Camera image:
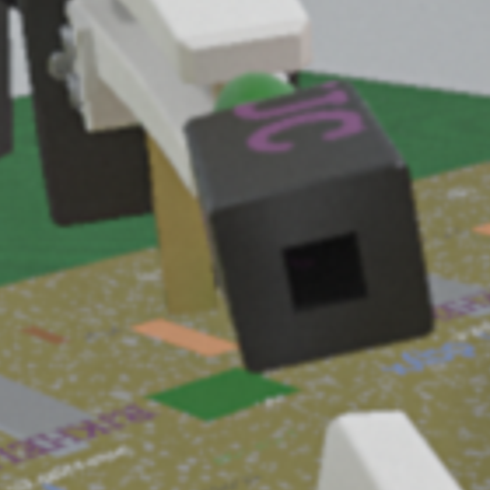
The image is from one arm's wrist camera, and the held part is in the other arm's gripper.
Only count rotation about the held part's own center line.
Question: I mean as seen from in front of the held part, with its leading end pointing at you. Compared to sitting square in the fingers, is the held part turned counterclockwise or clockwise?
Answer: counterclockwise
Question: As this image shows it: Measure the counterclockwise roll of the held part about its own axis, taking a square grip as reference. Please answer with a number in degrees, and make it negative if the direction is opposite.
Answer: 6
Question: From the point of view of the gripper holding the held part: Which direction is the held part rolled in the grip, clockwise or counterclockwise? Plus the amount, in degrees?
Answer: 6° clockwise
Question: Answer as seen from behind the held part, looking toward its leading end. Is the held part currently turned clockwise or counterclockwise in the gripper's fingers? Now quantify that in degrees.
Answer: 6° clockwise
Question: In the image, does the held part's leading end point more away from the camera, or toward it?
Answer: toward
